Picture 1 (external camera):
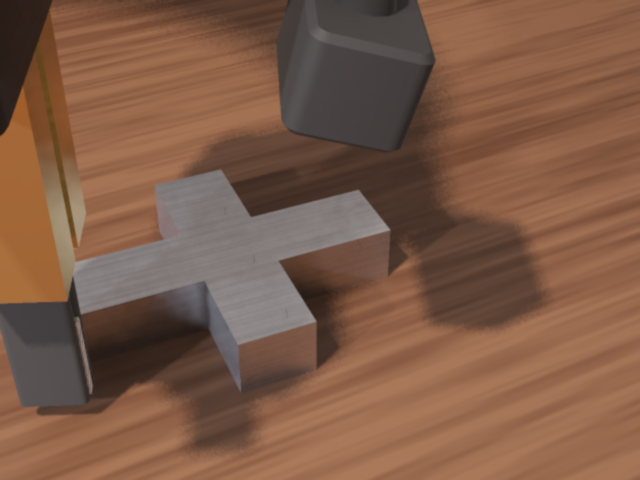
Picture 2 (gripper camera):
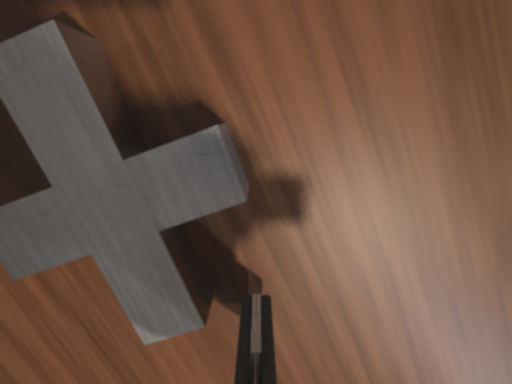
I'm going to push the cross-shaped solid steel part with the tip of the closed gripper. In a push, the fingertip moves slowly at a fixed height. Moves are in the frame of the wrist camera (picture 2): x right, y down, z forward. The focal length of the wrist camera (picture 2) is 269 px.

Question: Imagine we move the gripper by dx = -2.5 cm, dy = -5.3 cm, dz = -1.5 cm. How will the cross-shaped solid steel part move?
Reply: It slides, and turns counterclockwise by about 25° (seen from above).

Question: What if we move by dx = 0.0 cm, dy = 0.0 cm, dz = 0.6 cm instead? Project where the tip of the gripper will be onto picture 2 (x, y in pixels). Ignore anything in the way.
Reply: [256, 307]

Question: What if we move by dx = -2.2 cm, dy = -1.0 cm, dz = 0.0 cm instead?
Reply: [197, 286]
